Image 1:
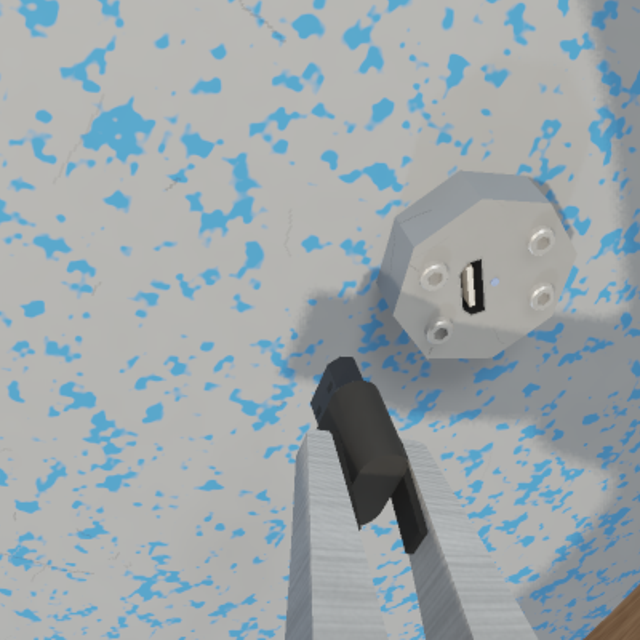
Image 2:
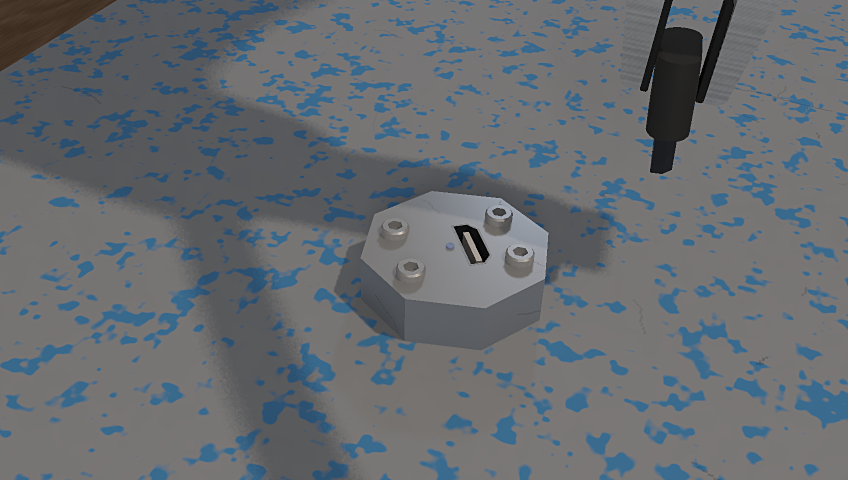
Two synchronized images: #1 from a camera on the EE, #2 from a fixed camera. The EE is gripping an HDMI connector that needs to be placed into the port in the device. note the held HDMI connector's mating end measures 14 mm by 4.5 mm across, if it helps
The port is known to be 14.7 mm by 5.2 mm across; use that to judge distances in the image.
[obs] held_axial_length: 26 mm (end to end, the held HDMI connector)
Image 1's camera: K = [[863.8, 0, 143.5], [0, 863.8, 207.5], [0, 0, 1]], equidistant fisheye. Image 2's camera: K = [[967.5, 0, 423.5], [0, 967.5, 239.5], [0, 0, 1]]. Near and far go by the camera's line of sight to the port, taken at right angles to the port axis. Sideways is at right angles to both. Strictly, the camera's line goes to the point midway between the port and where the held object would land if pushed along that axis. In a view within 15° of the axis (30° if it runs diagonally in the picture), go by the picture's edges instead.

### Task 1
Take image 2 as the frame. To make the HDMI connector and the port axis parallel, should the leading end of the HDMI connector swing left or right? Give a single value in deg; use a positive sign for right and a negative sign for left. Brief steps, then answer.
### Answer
Leading end at (662, 158)
20 mm back along its center line: (676, 73)
If it were straight, that would be at (679, 75)
The difference has a component of 3.1 px left
At about 5.0 px/mm, that's 3.1 / 5.0 = 0.6 mm
Its back end leans asin(0.6 / 20) = 2° that way, so its leading end points right
So: -2
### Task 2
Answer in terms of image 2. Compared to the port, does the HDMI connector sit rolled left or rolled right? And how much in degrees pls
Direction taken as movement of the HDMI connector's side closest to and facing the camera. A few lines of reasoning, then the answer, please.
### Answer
Across its leading end, its midline runs from (651, 156) to (672, 159)
Matched to the port, that would run from (652, 159) to (671, 157)
So it's rolled about 28° left
So: 28° left
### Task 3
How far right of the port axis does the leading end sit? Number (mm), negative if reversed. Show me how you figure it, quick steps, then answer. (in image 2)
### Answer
Leading end at (662, 158), port at (472, 243)
Gap along the axis ≈ 25.2 mm
Pushed straight in, it lands at (642, 249)
Its miss has a component of 169.4 px right
Scale that way ≈ 4.34 px/mm
Offset = 169.4 / 4.34 = 39.0 mm
So: 39.0
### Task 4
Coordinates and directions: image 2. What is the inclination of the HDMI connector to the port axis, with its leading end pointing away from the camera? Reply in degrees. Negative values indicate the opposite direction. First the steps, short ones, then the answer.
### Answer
Leading end at (662, 158)
20 mm back along its center line: (676, 73)
If it were straight, that would be at (679, 75)
The difference has a component of 1.5 px away from the camera
At about 2.23 px/mm, that's 1.5 / 2.23 = 0.7 mm
Its back end leans asin(0.7 / 20) = 2° that way, so its leading end points towards the camera
So: -2
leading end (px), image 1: (329, 383)
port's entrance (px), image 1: (472, 288)
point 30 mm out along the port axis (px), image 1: (529, 378)
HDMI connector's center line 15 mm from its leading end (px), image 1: (352, 443)
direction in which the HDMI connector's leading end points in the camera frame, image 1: [-0.11, -0.53, 0.84]
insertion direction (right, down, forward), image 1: [-0.08, -0.50, 0.86]
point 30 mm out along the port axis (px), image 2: (480, 132)
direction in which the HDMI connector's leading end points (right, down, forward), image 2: [0.00, 0.82, 0.57]
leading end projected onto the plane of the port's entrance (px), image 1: (298, 303)
